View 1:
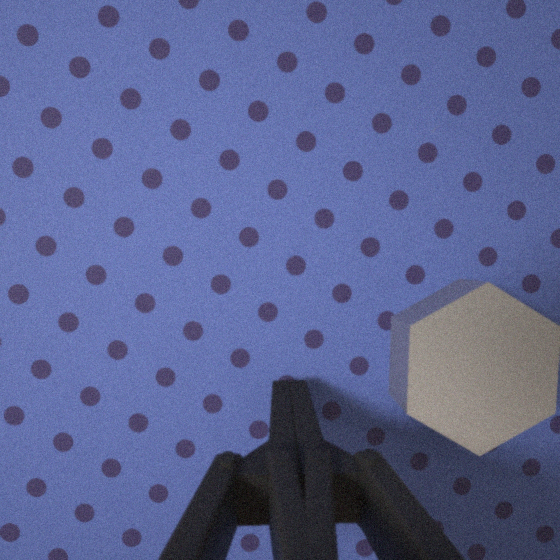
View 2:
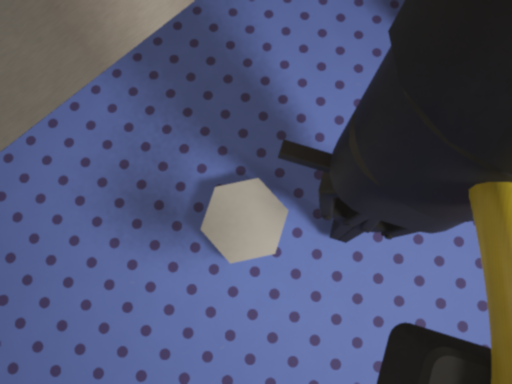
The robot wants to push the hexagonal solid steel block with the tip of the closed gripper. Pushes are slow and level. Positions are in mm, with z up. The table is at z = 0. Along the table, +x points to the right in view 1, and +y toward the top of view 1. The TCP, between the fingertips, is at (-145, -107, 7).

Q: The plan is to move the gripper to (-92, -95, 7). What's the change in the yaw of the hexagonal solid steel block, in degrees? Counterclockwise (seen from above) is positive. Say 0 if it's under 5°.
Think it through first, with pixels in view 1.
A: The push goes from (288, 399) to (418, 369).
In view 1, it goes mostly right.
The center of mass is at (468, 362). Projected to the push's height, it's at (464, 360).
The push's line passes through the center of mass.
Pushing right, through the center of mass, slides it with almost no turn.
Answer: 0
